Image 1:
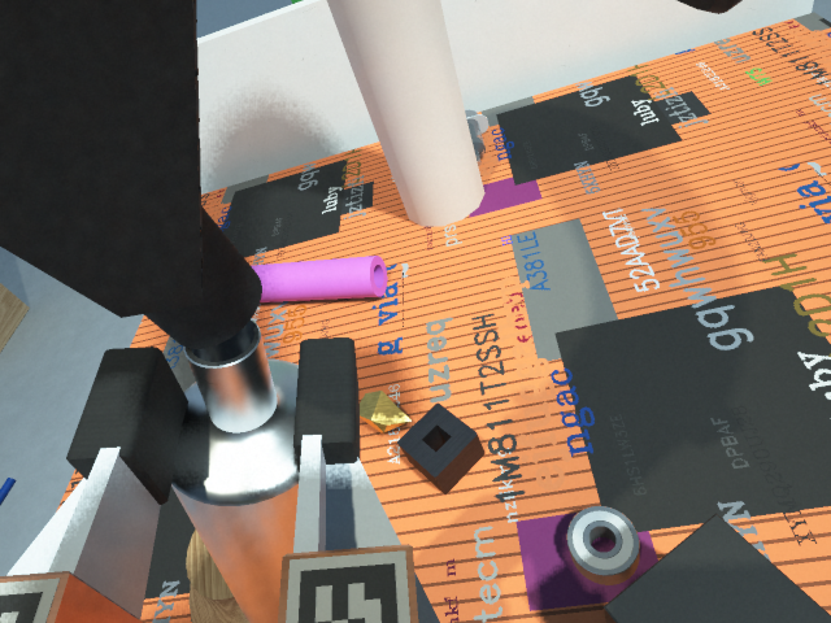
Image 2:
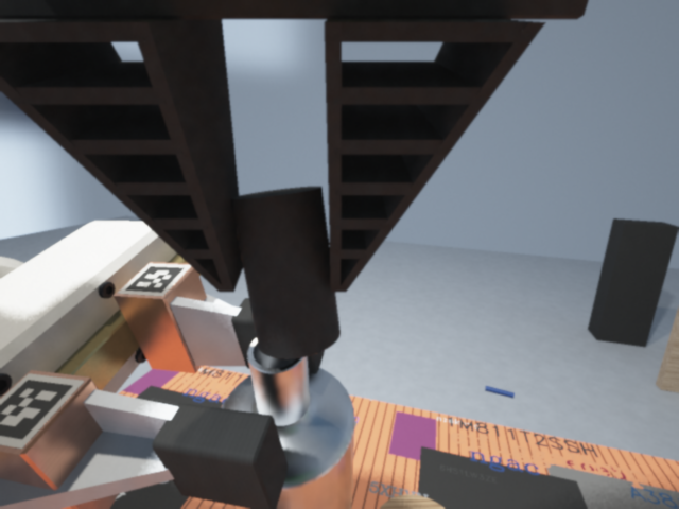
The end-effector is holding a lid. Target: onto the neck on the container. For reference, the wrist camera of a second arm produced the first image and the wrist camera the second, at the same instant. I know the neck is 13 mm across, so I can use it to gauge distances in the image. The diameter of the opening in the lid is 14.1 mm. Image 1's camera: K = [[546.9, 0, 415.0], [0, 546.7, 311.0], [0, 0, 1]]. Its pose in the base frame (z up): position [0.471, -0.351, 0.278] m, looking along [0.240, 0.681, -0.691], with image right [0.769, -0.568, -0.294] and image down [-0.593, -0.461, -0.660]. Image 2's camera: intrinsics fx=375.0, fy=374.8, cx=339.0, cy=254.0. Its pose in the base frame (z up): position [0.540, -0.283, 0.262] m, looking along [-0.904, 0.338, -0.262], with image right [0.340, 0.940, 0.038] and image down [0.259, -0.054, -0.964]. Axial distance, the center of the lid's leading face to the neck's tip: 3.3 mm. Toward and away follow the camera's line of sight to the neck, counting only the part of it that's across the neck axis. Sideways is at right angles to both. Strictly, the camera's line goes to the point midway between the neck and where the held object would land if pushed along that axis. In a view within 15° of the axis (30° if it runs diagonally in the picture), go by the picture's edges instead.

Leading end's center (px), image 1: (216, 305)
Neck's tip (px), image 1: (222, 339)
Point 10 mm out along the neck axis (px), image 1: (208, 296)
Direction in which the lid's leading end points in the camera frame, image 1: [0.26, 0.55, 0.79]
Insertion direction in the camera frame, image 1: [-0.02, 0.73, 0.68]
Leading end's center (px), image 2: (299, 338)
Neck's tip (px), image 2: (277, 349)
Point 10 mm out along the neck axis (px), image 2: (272, 315)
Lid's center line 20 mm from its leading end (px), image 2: (285, 249)
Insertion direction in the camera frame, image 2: [0.00, 0.83, 0.55]
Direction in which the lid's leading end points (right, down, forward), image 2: [0.12, 0.96, 0.25]
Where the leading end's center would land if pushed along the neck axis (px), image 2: (300, 348)
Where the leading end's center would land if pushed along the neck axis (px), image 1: (220, 319)

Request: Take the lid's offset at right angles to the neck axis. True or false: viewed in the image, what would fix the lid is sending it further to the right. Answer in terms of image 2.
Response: False

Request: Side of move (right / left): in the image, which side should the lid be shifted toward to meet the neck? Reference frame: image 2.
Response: Left

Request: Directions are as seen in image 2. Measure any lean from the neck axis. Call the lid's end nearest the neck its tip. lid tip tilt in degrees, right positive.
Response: 3

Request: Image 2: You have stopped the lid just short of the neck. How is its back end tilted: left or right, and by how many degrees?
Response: Left, 3°

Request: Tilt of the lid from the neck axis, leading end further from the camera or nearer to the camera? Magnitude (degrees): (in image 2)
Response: 20° nearer

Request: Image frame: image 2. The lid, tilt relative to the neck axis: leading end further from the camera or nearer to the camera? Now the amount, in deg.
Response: 20° nearer
